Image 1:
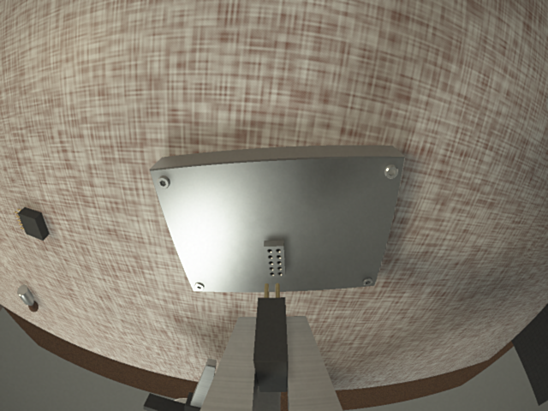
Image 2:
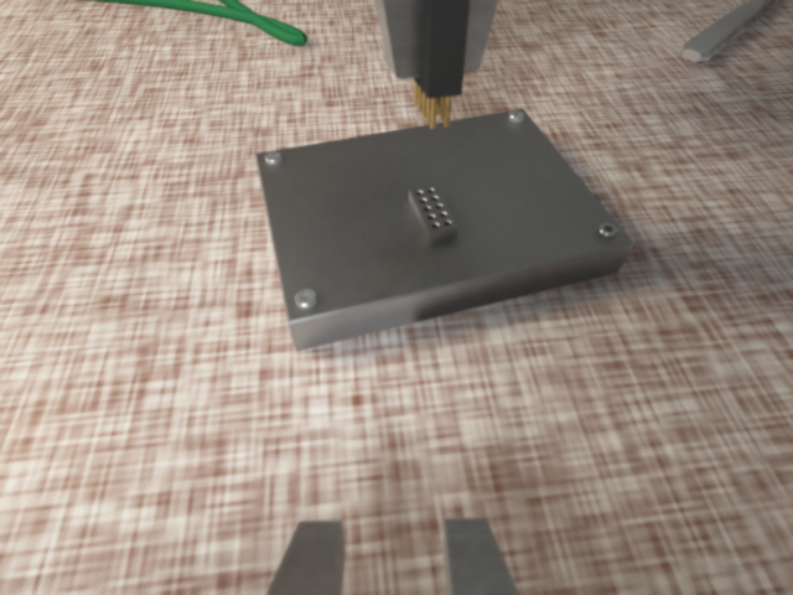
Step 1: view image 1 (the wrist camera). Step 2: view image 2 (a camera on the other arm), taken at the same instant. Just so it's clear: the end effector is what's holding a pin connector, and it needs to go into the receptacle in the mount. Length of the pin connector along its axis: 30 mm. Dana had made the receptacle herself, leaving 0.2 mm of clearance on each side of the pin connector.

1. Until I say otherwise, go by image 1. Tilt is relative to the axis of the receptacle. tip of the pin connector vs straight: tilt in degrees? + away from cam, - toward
+8°
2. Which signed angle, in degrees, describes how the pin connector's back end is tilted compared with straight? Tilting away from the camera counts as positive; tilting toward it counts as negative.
-8°
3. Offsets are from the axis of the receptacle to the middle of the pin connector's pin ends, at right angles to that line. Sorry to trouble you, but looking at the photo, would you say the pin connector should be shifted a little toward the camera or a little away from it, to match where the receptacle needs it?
away
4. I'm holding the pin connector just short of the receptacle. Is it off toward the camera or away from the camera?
It's off toward the camera.
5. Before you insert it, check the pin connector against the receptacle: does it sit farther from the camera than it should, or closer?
Closer
